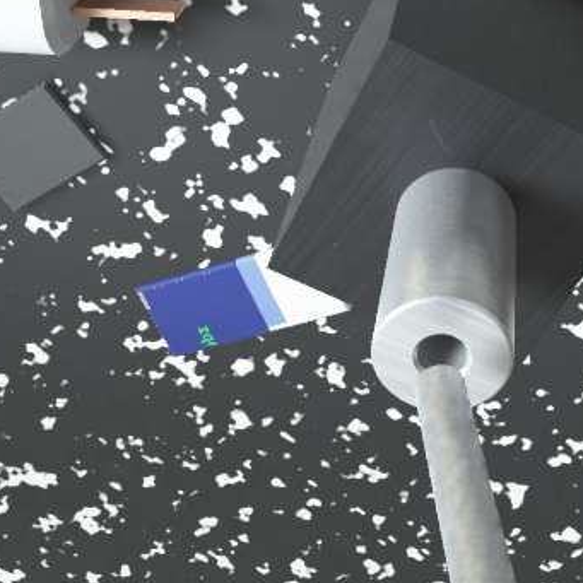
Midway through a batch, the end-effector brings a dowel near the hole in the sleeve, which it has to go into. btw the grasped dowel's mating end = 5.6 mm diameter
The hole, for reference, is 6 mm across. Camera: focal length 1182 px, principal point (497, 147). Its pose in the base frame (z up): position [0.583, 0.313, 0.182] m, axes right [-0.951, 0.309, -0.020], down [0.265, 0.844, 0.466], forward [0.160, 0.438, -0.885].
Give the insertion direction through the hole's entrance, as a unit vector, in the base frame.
[0.00, 0.00, -1.00]

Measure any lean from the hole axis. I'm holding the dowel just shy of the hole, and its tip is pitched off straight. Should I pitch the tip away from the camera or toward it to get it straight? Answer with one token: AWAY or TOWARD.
TOWARD

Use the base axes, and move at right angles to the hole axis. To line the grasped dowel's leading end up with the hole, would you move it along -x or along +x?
+x

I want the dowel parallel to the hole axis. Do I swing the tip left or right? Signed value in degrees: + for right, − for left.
12

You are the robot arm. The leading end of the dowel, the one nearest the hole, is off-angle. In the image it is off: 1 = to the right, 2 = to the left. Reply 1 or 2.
2

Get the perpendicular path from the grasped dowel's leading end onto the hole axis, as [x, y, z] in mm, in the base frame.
[0.7, 1.8, 0.0]

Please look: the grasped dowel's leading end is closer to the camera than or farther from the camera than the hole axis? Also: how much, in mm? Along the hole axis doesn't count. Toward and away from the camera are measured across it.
Closer, 2.0 mm

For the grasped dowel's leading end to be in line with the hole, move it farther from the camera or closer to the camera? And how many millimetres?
Farther, 2.0 mm

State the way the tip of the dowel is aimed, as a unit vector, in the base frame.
[0.19, -0.05, -0.98]
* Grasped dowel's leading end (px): (439, 385)
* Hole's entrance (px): (442, 357)
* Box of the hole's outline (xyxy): [416, 337, 468, 378]
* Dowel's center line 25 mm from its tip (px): (477, 558)
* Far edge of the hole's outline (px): (440, 378)
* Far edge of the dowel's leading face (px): (437, 406)
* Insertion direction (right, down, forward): [0.02, -0.47, 0.88]
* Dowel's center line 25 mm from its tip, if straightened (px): (421, 563)
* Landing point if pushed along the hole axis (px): (443, 344)
